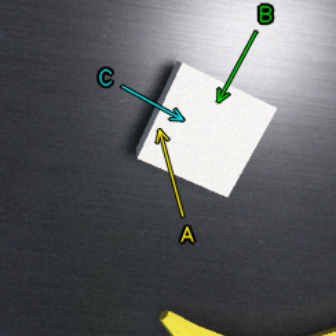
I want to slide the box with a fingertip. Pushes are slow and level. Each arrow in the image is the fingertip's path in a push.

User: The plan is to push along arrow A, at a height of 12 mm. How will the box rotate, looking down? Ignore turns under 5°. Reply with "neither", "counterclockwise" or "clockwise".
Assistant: clockwise
